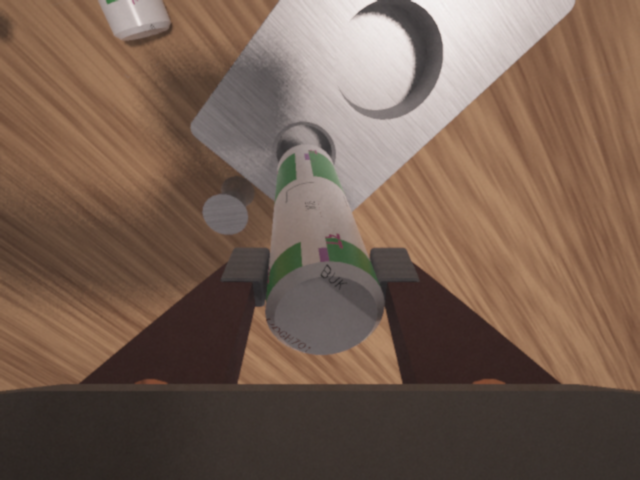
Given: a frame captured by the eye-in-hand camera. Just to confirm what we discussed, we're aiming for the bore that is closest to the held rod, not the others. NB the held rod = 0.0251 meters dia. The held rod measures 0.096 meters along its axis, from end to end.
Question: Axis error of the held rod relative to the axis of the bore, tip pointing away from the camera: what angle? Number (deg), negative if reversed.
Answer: 1.5
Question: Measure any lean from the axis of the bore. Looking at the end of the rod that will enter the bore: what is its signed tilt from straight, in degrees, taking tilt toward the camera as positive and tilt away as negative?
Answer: -1.5°
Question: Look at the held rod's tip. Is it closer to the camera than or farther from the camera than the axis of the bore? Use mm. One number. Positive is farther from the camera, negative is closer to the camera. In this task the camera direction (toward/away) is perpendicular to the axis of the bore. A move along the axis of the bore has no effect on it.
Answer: 2.4
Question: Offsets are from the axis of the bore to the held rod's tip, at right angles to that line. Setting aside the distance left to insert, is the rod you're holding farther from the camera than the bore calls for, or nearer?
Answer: Farther
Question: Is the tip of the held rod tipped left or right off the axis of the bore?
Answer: Left
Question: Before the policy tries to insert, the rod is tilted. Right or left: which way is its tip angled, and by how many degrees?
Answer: Left, 4.4 degrees
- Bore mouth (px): [303, 154]
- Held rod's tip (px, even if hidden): [305, 171]
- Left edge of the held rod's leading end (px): [282, 168]
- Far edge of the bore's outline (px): [300, 181]
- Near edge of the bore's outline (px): [307, 126]
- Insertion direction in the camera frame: [0.00, -0.50, 0.86]
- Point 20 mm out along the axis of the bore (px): [302, 168]
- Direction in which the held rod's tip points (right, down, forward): [-0.08, -0.49, 0.87]
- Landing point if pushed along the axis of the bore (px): [306, 160]
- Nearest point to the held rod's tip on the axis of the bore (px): [302, 165]
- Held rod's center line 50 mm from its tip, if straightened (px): [300, 223]
